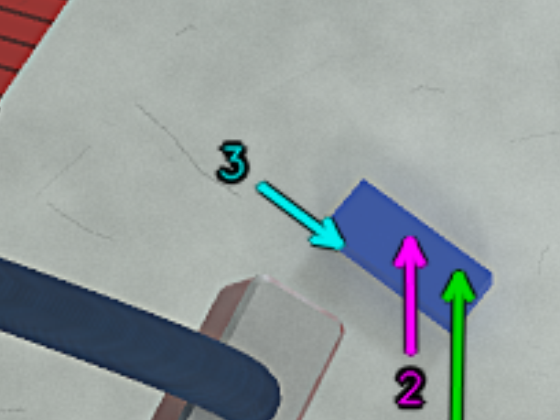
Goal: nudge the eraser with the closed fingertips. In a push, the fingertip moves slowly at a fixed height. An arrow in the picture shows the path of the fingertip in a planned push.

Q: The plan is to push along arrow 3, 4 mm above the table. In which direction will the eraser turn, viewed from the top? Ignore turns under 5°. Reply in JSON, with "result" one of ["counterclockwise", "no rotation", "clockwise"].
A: {"result": "counterclockwise"}

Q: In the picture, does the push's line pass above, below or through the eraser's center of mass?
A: Below it

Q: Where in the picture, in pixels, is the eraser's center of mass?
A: (407, 256)

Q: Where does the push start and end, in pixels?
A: From (261, 186) to (338, 243)
